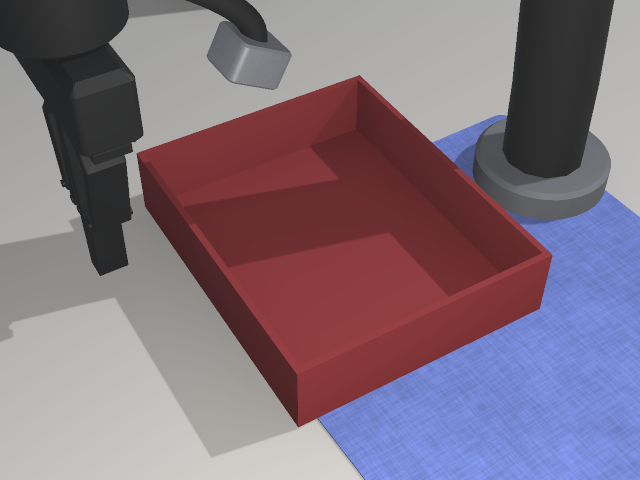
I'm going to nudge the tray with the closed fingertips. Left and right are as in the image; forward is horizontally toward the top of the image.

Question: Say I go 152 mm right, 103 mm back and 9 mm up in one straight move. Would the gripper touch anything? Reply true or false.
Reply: true
